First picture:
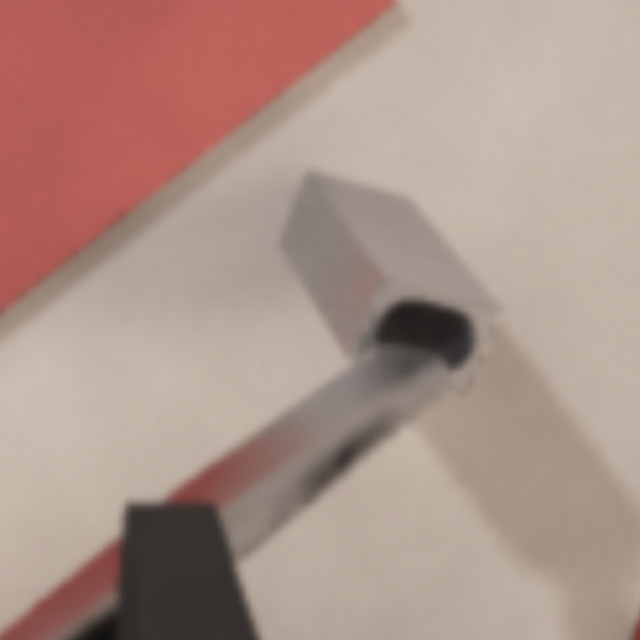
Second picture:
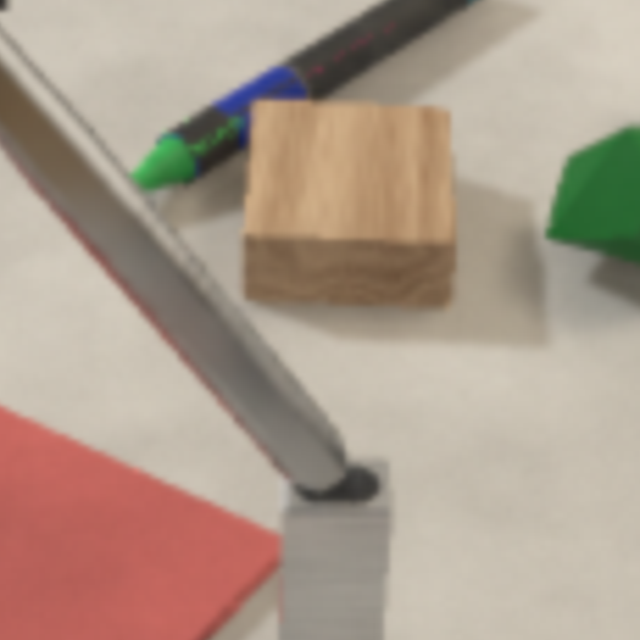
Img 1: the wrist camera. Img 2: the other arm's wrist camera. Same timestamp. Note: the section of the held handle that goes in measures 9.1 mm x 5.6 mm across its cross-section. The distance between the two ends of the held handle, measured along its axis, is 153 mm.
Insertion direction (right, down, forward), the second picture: [-0.06, 0.72, 0.70]
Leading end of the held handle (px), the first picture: (418, 364)
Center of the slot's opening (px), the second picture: (336, 484)
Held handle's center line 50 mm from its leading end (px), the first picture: (243, 497)
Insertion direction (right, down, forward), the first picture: [-0.04, -0.34, 0.94]
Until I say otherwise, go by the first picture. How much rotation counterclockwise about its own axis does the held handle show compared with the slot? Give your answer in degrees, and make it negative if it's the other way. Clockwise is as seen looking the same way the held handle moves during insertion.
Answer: 14
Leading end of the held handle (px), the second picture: (330, 476)
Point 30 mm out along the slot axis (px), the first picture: (510, 453)
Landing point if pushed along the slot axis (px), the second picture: (329, 496)
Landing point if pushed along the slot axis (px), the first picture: (410, 353)
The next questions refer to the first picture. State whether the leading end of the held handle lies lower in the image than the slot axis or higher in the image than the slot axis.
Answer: Lower
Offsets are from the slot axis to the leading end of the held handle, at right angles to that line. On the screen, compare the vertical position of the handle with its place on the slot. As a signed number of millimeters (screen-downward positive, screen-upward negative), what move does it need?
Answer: -1.9 mm
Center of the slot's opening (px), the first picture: (426, 336)
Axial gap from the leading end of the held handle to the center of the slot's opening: 3.3 mm
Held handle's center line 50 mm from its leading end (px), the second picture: (93, 195)
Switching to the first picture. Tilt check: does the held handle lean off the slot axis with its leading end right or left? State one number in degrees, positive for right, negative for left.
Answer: 32
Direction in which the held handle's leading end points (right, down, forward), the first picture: [0.50, -0.20, 0.84]
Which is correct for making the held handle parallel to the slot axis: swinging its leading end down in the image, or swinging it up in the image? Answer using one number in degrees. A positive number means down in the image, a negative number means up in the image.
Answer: -6
